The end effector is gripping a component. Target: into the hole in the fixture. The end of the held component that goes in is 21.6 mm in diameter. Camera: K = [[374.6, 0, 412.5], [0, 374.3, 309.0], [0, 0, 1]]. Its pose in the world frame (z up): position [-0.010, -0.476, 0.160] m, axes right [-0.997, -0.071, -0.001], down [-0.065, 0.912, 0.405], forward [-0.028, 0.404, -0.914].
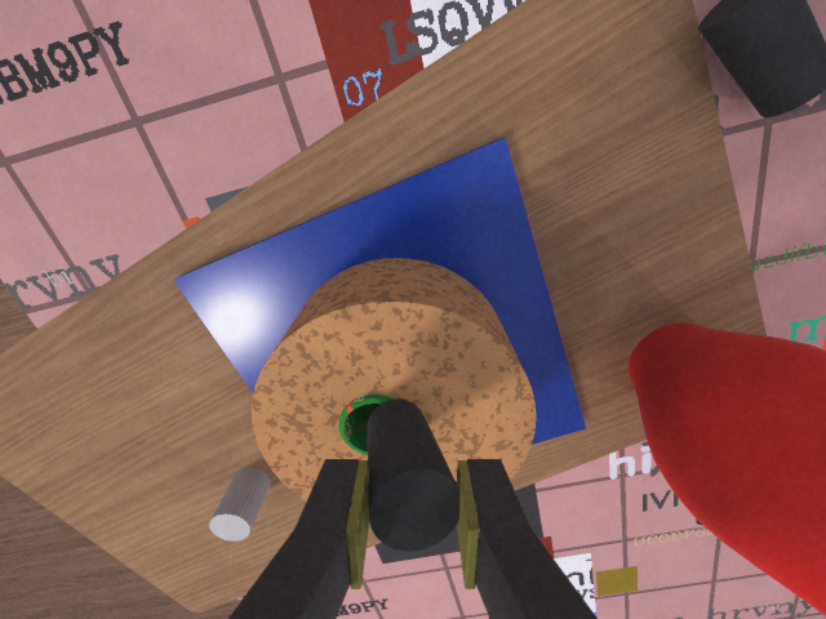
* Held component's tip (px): [396, 426]
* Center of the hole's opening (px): [375, 429]
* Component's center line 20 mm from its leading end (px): [405, 462]
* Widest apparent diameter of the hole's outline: 63 px
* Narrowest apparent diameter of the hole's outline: 49 px
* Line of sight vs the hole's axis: 42.0 degrees
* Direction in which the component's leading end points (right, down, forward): [-0.17, -0.22, 0.96]
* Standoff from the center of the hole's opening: 2.6 mm
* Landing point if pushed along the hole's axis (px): [396, 420]
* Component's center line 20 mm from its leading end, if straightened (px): [393, 473]
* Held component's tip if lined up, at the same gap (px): [374, 434]
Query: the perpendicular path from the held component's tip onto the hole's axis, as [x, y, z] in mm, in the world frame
[7.3, 4.3, 0.0]
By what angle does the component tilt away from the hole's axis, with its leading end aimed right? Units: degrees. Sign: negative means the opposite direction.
-8.5
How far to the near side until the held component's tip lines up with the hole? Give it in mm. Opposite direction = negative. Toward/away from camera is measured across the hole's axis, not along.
-4.5
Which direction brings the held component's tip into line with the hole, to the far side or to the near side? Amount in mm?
4.5 mm to the far side
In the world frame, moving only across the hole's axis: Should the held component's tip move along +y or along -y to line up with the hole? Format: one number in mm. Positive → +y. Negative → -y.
4.3
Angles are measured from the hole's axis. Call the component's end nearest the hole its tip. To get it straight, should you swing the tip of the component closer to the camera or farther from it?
closer
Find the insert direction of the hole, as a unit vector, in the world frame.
[0.00, 0.00, -1.00]
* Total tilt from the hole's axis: 14.5 degrees
